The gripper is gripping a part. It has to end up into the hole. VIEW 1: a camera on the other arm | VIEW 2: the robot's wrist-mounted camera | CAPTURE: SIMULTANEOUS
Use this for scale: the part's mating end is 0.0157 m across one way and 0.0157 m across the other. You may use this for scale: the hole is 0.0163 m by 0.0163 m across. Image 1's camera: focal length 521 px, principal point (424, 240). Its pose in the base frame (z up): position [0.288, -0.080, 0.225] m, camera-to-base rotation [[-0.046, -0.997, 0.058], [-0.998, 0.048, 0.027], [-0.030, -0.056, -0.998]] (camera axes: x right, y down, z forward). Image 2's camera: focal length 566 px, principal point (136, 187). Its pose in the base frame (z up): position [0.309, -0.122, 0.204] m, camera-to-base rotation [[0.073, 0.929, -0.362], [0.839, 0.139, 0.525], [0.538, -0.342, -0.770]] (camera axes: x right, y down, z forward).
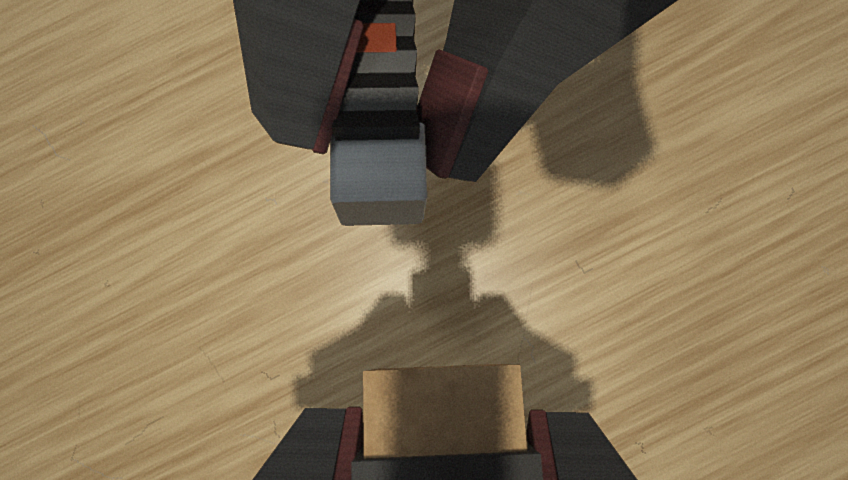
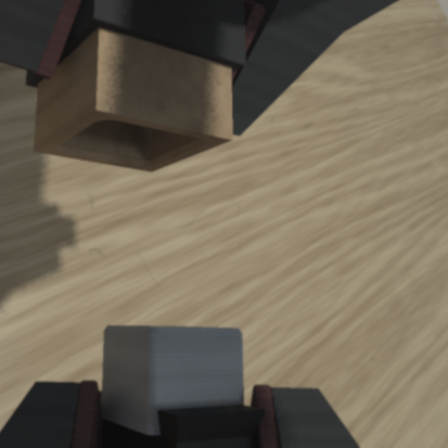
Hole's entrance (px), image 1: (439, 367)
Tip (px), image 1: (380, 214)
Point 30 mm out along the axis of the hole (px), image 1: (431, 187)
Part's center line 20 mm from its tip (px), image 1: (378, 108)
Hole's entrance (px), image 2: (128, 146)
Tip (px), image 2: (170, 326)
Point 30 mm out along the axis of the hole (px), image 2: (123, 355)
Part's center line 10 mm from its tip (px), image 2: (170, 397)
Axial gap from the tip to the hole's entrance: 26.1 mm
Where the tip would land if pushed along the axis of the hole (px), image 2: (171, 158)
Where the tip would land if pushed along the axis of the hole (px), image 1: (383, 369)
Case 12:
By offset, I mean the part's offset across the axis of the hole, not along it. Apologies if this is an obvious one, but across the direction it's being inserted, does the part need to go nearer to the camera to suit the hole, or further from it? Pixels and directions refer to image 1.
nearer
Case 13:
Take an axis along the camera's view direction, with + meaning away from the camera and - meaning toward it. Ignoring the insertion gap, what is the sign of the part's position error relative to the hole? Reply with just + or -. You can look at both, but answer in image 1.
+
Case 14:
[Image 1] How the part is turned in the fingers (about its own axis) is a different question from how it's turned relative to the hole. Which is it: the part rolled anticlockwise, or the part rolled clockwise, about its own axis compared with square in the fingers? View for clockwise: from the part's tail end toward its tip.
Clockwise
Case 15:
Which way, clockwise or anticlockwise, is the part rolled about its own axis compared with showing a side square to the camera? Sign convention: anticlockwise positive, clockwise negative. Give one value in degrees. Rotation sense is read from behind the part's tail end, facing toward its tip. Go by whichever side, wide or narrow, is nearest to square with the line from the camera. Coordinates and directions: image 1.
-2
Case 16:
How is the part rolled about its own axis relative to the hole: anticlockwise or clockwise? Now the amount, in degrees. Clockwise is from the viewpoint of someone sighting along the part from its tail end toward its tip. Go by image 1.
2° anticlockwise
